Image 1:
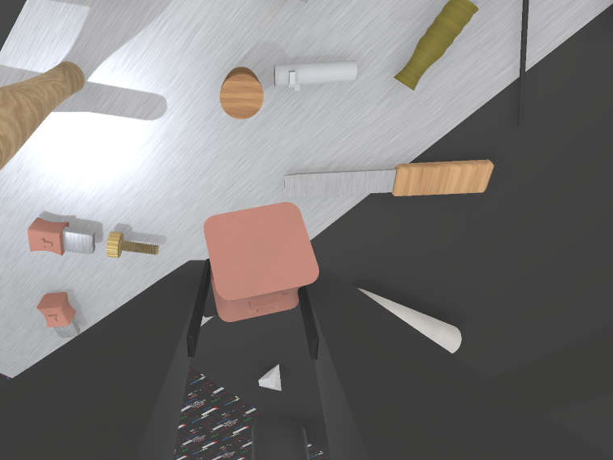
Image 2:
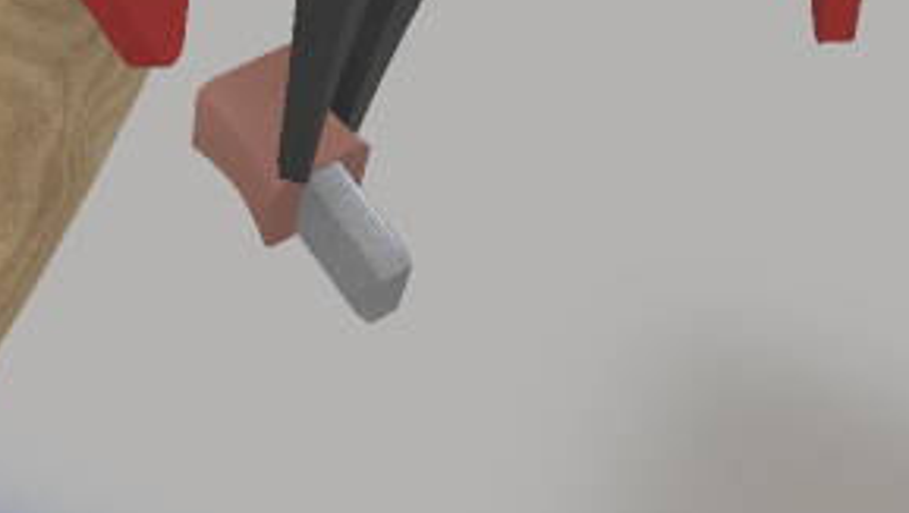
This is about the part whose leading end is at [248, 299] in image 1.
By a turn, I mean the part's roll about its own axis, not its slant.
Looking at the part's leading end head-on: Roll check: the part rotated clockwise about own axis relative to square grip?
yes

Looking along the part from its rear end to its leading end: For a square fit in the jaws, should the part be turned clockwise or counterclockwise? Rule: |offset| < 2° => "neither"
clockwise
